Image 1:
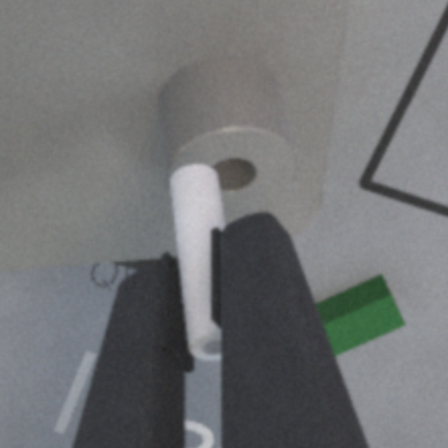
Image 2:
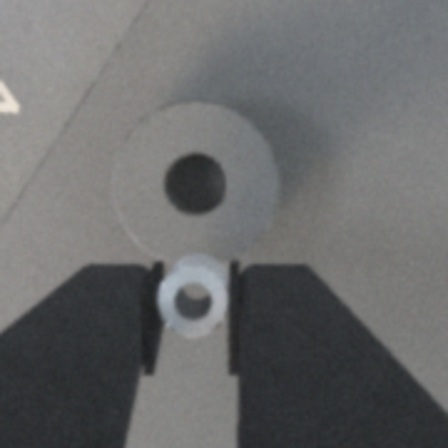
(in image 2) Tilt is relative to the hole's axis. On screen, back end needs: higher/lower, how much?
Lower, 2°
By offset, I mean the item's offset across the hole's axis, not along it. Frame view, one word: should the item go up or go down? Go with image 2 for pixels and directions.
up
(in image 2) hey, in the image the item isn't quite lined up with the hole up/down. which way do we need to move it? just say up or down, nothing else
up
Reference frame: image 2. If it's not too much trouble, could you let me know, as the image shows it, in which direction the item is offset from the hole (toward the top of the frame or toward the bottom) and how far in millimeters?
Toward the bottom of the frame, 11 mm
